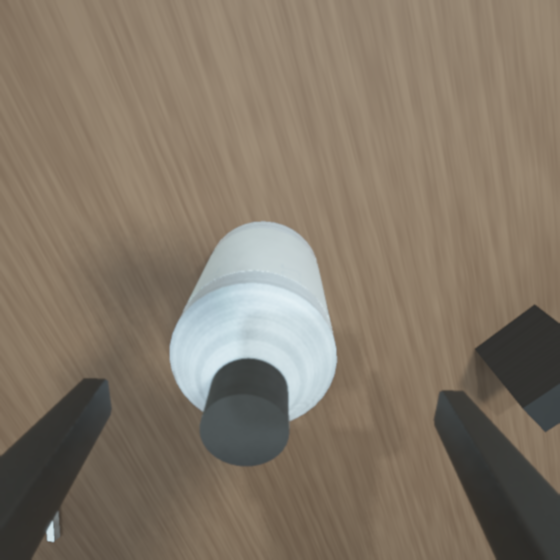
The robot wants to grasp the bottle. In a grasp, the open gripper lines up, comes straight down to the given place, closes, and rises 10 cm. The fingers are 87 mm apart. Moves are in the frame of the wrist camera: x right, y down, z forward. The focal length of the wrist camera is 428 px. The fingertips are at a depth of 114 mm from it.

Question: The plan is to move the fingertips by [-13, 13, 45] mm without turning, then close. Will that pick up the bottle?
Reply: Yes.
